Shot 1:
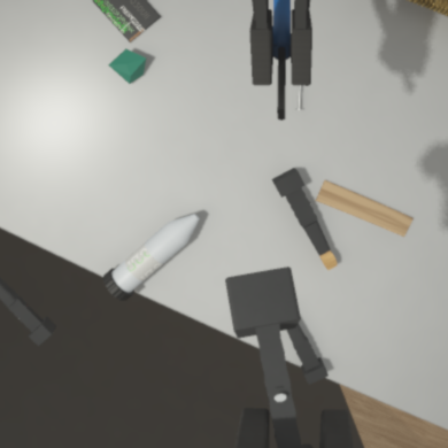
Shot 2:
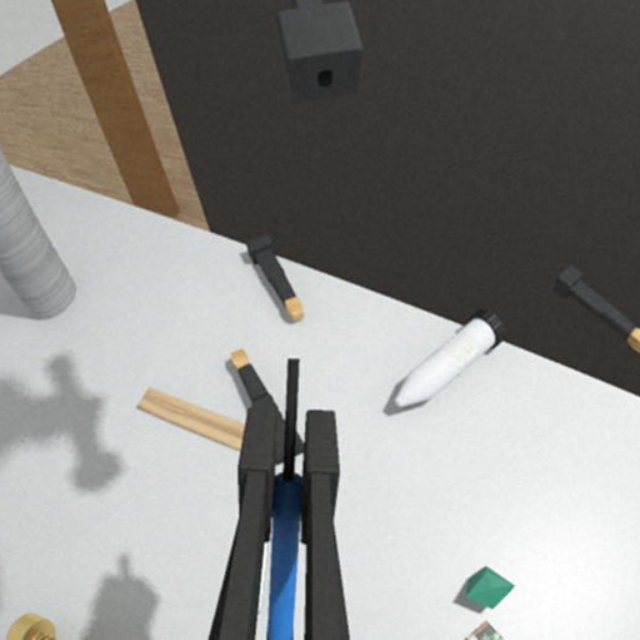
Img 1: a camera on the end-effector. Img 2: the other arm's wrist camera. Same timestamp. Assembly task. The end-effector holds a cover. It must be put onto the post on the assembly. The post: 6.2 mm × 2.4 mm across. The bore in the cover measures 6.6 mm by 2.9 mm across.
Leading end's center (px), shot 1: x=258, y=280
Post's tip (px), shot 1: x=281, y=114
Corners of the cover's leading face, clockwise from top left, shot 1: x=224, y=277, x=291, y=265, x=286, y=283, x=230, y=293
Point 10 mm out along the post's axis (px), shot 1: x=281, y=143
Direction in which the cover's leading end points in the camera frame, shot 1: [-0.18, -0.97, 0.15]
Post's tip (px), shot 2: x=293, y=358
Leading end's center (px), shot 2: x=325, y=78
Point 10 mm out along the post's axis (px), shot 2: x=295, y=308
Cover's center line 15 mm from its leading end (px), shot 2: x=309, y=17
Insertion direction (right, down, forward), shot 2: [-0.04, 1.00, -0.05]
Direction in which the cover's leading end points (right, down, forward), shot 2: [0.16, 0.98, -0.08]
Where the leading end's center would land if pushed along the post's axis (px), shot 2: x=319, y=364
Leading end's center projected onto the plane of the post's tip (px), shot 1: x=263, y=87

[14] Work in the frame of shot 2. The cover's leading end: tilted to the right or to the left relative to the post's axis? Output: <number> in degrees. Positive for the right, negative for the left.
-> +11.6

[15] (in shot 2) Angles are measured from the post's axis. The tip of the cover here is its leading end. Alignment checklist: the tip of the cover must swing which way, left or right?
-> left

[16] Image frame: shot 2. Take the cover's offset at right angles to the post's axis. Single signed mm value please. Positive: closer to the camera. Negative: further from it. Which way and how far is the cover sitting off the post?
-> 13.5

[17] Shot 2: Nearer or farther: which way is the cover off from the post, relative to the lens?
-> Nearer

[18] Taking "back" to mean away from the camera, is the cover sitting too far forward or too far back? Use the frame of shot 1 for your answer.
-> too far forward
